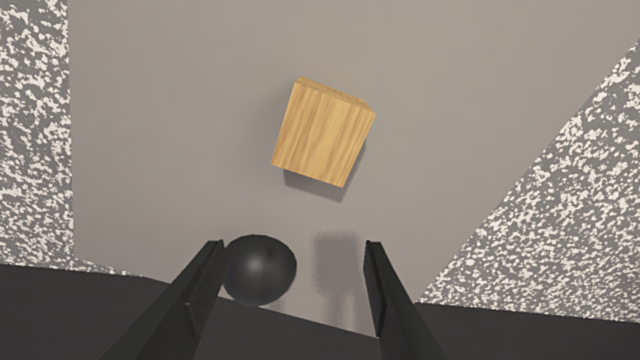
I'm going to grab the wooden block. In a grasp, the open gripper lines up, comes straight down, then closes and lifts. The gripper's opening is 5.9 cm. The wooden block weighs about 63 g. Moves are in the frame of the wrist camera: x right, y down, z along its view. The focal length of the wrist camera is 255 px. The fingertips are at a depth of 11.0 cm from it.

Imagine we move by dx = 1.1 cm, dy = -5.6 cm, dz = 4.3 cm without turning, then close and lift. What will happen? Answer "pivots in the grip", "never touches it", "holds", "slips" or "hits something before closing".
holds
